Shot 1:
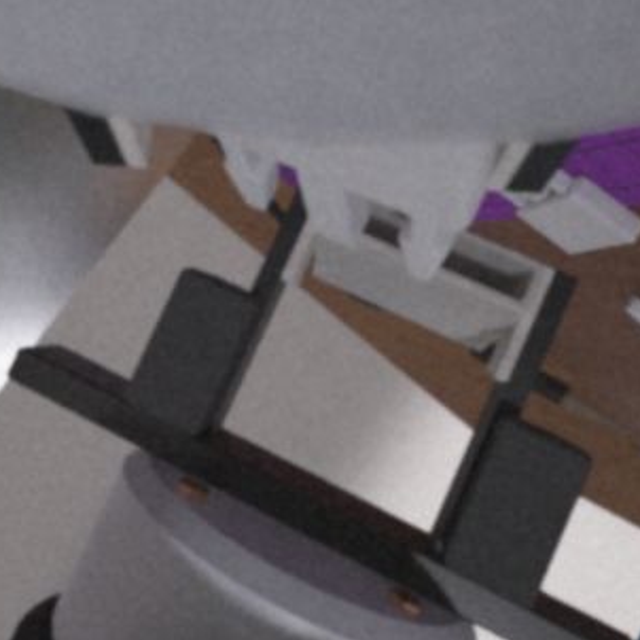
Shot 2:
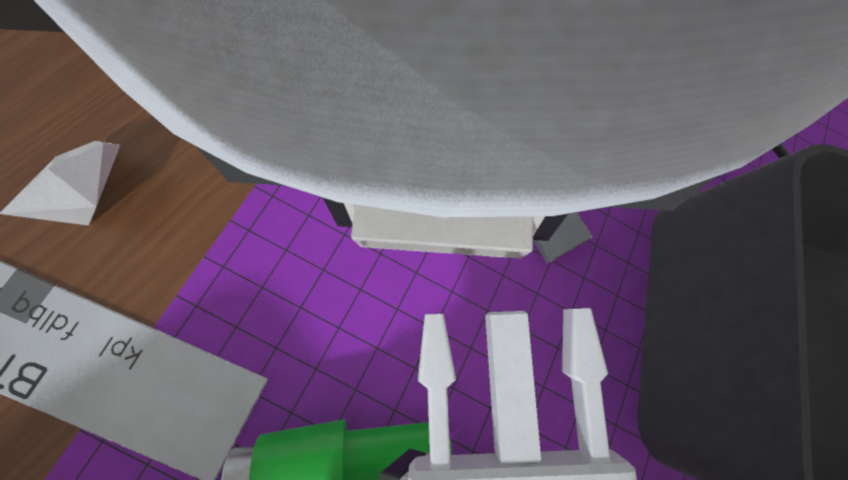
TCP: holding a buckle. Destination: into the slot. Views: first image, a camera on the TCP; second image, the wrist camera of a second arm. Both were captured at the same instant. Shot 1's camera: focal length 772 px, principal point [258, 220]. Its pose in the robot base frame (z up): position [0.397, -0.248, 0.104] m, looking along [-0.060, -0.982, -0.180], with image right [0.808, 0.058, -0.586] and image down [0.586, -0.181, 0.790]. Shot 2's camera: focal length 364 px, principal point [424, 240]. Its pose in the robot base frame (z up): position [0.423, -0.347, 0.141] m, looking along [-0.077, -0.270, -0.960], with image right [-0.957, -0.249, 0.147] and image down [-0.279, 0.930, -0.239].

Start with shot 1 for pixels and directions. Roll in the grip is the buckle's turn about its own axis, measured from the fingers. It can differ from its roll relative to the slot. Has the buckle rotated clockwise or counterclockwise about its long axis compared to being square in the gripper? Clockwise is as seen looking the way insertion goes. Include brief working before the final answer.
Across its leading end, its midline runs from [253, 188] to [435, 266]
Square in the fingers, that would run from [242, 223] to [444, 228]
So it's rolled about 23° clockwise
So: Clockwise

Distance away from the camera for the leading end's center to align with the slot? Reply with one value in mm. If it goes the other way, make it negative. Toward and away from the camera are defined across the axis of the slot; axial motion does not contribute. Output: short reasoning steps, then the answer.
Shot 1: leading end at [341, 225], slot at [429, 242]
Shot 2: leading end at [505, 311], slot at [440, 249]
Let g be the gap along the axis, d the offset away from shot 1's camera, and s the offset to the right in shot 1
s ≈ -13.1 mm
In shot 1 it looks -3.3 mm out along the axis: 0.33 g + 0.93 d + 0.15 s = -3.3
In shot 2 it looks 10.3 mm out along the axis: 0.98 g + 0.18 d + 0.02 s = 10.3
Solving: g = 11.8 mm, d = -5.6 mm
So: 5.6

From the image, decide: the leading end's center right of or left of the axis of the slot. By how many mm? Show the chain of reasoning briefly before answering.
Leading end at [341, 225], slot at [429, 242]
Gap along the axis ≈ 11.8 mm
Pushed straight in, it lands at [338, 249]
Its miss has a component of 84.6 px left
Scale that way ≈ 6.44 px/mm
Offset = 84.6 / 6.44 = 13.1 mm
So: 13.1 mm left

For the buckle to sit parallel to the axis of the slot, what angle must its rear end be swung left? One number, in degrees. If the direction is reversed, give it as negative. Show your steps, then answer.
Leading end at [341, 225]
20 mm back along its center line: [330, 164]
If it were straight, that would be at [347, 172]
The difference has a component of 19.0 px left
At about 8.39 px/mm, that's 19.0 / 8.39 = 2.3 mm
Its rear end leans asin(2.3 / 20) = 7° that way, so its leading end points right
So: -7

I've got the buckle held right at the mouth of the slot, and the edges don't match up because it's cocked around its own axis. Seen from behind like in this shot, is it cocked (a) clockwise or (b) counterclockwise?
a

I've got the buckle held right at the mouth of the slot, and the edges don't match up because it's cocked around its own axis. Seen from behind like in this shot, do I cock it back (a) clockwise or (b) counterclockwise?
b

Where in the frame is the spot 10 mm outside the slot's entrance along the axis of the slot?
[439, 221]

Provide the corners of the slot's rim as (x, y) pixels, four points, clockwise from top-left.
[341, 184], [537, 268], [523, 303], [325, 216]

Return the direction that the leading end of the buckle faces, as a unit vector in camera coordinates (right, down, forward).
[0.16, 0.37, 0.91]

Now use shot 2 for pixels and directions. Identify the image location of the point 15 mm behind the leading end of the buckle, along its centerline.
[512, 401]

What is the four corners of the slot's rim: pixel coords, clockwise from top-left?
[358, 240], [524, 252], [517, 257], [364, 246]

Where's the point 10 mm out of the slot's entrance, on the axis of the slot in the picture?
[436, 298]

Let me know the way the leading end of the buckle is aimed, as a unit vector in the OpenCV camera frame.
[-0.04, -0.98, 0.20]

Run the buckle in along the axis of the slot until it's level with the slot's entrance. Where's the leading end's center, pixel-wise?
[507, 247]

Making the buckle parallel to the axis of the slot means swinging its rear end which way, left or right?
Left

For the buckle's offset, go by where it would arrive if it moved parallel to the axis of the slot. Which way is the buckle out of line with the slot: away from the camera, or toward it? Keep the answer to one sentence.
It is out of line toward the camera.

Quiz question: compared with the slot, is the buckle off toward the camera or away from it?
Toward it
